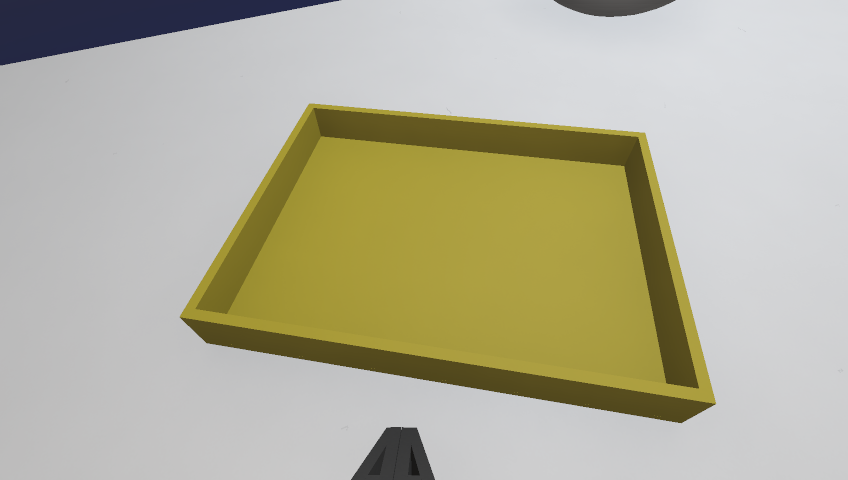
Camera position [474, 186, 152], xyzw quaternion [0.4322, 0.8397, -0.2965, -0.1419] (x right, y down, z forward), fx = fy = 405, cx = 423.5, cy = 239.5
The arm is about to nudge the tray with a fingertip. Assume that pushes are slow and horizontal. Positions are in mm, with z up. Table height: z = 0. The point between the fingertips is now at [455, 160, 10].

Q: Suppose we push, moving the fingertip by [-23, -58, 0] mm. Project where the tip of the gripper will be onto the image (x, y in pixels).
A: [323, 298]

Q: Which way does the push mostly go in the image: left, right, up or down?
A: up

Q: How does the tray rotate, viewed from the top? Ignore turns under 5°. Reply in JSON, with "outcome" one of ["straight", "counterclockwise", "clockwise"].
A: {"outcome": "clockwise"}

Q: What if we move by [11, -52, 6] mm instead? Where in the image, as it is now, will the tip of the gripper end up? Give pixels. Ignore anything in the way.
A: [263, 368]
